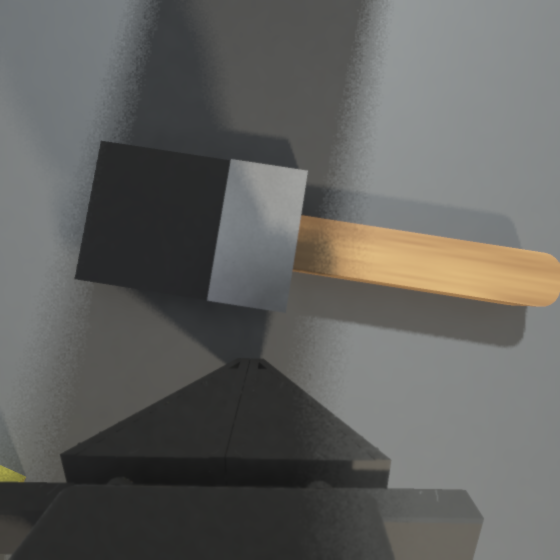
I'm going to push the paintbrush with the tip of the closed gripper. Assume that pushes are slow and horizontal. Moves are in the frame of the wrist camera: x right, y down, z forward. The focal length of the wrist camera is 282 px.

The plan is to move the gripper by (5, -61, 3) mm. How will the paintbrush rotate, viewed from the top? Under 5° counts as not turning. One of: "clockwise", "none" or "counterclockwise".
clockwise
